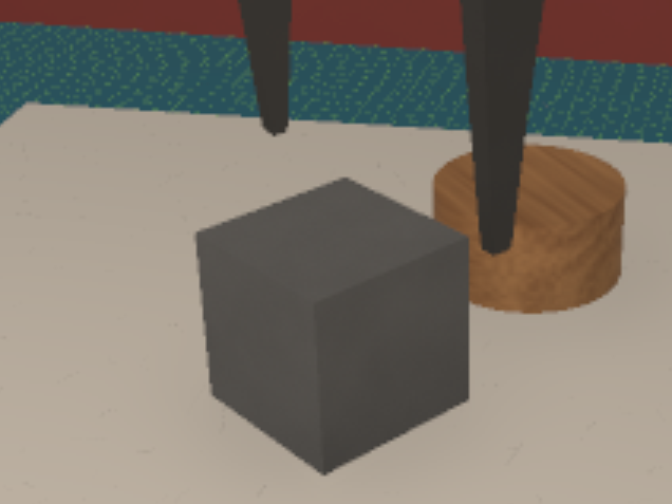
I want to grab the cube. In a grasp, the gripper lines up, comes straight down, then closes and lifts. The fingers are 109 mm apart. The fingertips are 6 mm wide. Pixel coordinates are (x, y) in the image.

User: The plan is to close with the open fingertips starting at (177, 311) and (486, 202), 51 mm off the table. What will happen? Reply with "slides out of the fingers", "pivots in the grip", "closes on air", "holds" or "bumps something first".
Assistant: holds
